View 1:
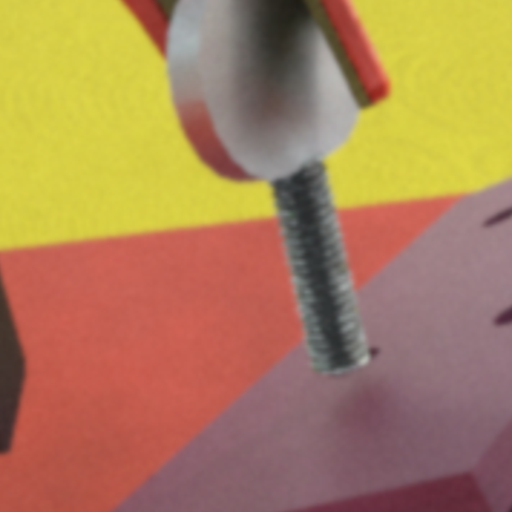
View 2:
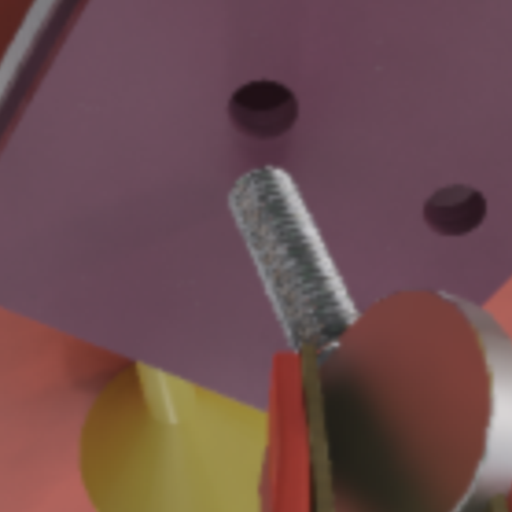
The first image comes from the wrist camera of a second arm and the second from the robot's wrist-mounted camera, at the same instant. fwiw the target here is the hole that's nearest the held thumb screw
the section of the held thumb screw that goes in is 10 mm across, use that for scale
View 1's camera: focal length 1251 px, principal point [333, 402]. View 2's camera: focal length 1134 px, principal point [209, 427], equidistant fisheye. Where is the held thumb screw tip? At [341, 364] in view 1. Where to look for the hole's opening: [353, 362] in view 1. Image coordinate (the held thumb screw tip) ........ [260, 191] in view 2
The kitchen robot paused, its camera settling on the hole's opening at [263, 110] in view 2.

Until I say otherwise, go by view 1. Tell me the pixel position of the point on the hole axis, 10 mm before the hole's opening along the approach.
[327, 312]

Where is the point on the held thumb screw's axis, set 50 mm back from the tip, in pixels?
[271, 60]

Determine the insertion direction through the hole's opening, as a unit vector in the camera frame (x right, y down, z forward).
[0.46, 0.85, 0.26]

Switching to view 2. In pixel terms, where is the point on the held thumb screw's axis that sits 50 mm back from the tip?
[384, 461]

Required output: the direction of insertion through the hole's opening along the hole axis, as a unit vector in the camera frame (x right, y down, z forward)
[0.00, -0.75, 0.66]

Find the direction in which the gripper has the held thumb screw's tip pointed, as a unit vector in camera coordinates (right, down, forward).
[-0.27, -0.77, 0.57]

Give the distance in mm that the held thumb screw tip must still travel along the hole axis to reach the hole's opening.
3.5 mm

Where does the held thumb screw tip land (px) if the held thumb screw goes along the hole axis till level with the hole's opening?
[259, 177]

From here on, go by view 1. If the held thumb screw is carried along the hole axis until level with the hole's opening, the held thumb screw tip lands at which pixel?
[350, 382]

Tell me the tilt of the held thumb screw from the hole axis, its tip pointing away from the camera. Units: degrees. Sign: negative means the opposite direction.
7

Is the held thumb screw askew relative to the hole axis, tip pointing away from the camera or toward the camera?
Away

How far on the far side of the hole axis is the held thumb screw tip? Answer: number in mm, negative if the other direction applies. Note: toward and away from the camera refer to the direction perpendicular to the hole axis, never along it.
-11.8

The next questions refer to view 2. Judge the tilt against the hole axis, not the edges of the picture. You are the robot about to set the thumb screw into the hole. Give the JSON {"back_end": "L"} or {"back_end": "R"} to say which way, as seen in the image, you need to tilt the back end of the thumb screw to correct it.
{"back_end": "L"}

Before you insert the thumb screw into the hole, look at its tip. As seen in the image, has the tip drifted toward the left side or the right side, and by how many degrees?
The left side, 15 degrees
